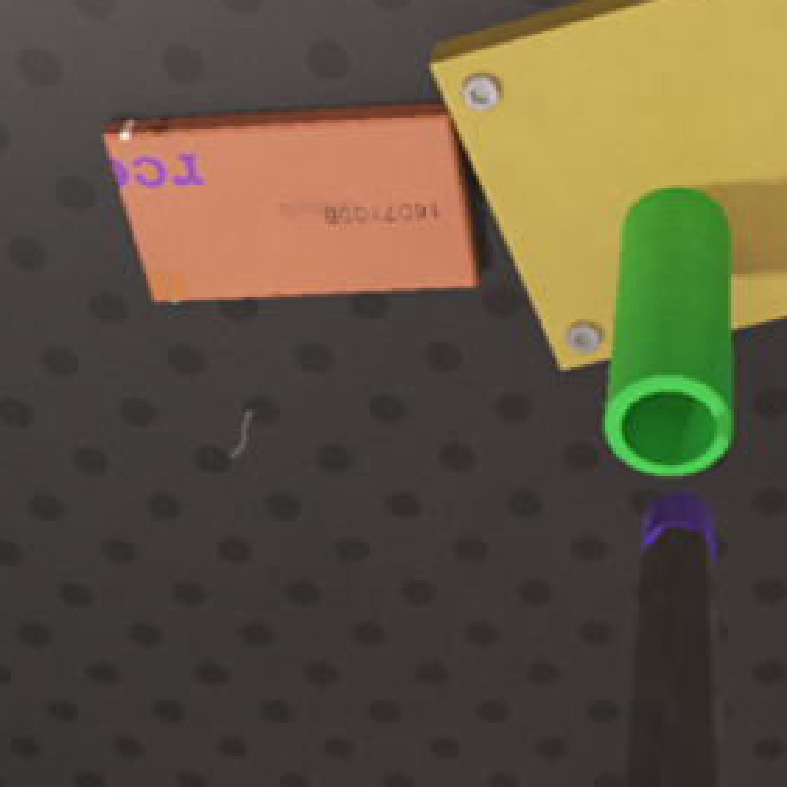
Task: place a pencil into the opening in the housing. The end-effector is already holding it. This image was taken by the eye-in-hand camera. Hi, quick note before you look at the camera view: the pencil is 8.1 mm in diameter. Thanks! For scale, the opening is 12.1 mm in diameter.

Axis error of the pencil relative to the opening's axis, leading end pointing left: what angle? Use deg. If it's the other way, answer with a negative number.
0
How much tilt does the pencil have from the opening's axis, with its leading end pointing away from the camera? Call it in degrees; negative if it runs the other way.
27
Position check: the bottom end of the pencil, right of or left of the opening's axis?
right
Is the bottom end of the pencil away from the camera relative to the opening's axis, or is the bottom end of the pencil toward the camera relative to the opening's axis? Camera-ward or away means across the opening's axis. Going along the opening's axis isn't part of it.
away
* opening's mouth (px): (668, 428)
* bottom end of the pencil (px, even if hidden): (678, 522)
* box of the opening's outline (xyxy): [620, 390, 717, 465]
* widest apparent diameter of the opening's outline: 97 px
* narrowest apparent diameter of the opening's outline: 75 px
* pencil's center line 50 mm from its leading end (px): (678, 671)
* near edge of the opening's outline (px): (669, 390)
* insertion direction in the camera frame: [0.05, -0.62, 0.78]
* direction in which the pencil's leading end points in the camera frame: [0.04, -0.20, 0.98]
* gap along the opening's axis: 16 mm
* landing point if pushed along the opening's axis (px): (681, 434)
